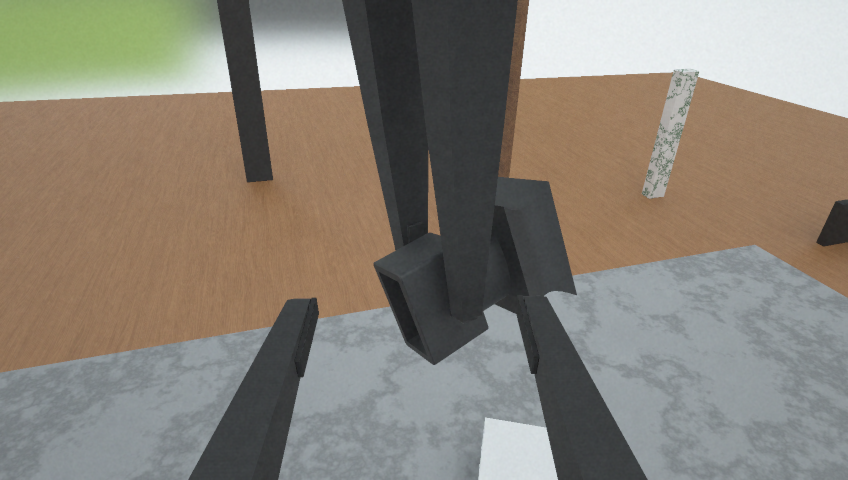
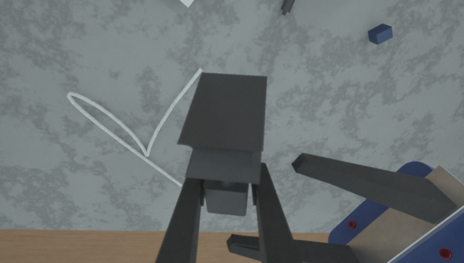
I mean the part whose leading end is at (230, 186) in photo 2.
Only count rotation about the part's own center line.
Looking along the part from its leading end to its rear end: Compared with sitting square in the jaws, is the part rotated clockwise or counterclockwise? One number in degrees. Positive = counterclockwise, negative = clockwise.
8
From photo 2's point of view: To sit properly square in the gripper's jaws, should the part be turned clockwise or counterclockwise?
Counterclockwise
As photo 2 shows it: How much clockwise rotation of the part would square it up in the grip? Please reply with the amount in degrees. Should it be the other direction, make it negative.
-8
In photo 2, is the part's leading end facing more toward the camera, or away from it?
Away
